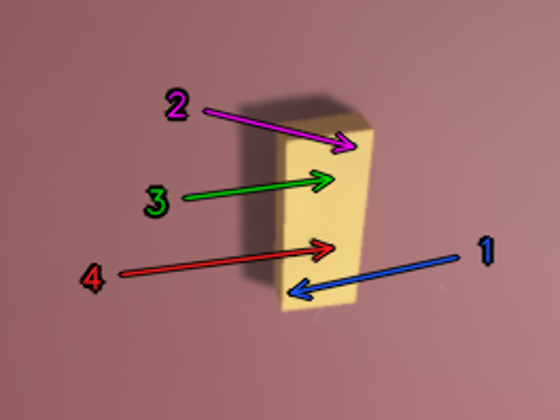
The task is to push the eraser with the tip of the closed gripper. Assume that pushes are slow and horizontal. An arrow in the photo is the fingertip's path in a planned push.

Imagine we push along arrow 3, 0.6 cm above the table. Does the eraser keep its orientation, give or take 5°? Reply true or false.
false
